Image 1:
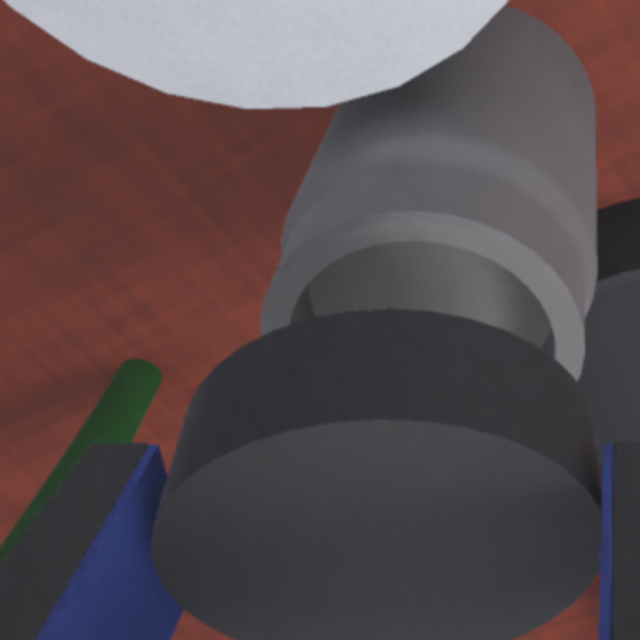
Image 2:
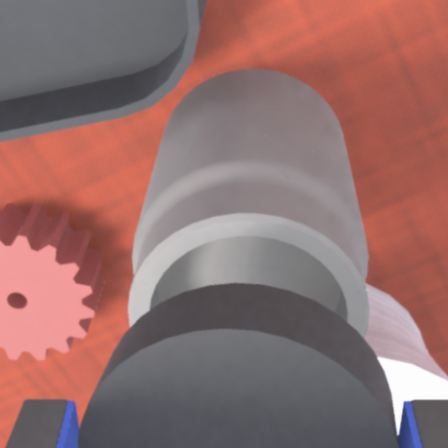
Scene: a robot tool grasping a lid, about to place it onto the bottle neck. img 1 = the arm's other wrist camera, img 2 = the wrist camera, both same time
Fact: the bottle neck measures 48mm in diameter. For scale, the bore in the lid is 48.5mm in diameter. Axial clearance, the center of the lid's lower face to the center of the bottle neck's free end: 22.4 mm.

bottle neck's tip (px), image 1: [423, 350]
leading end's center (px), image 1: [396, 446]
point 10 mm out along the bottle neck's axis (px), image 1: [413, 397]
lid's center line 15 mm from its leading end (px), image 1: [387, 554]
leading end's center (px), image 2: [245, 413]
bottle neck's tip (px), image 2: [248, 320]
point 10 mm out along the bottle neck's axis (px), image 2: [247, 353]
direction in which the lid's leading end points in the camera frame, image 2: [0.10, -0.34, 0.93]
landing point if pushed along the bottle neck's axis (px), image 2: [247, 333]
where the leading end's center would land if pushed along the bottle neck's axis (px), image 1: [421, 332]

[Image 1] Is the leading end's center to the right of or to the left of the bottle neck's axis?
left

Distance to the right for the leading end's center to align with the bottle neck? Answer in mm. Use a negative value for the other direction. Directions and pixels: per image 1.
0.8

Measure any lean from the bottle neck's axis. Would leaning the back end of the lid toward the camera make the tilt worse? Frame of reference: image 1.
No

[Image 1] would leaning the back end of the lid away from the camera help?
no

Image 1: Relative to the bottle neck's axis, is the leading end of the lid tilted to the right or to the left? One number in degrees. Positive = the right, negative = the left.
-6.3

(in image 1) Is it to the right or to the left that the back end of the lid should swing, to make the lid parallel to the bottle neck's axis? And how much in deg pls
left, 6.3 degrees

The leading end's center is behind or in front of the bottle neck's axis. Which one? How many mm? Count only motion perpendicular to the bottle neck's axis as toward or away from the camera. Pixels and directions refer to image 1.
in front, 3.2 mm
